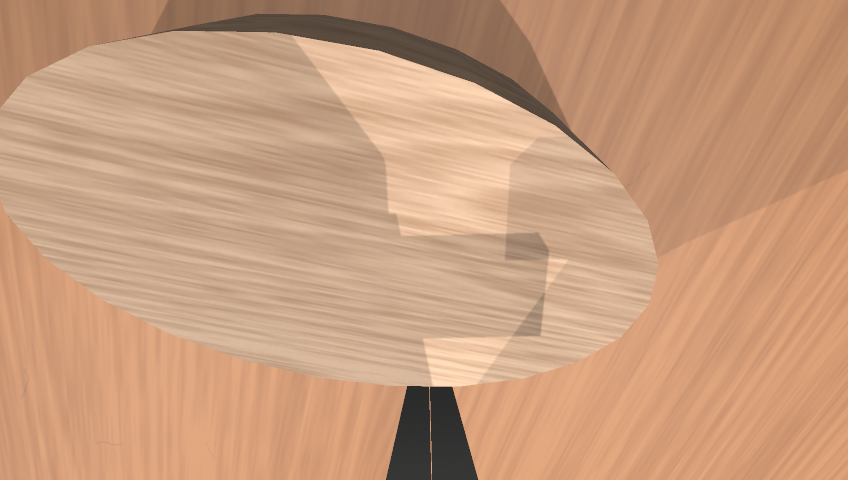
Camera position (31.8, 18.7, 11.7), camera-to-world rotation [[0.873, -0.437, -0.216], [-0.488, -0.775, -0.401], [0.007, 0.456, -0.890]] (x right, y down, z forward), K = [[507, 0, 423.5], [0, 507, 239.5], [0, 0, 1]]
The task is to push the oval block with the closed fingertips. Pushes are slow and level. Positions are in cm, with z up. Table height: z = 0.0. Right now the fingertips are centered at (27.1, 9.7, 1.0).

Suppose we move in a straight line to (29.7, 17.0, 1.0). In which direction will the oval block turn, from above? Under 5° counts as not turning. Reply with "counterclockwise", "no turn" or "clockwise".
counterclockwise

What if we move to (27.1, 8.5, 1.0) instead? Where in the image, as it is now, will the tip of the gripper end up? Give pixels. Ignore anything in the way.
(449, 417)

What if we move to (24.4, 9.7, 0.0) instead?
(352, 400)

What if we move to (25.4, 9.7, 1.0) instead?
(378, 411)

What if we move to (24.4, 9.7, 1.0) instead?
(348, 423)
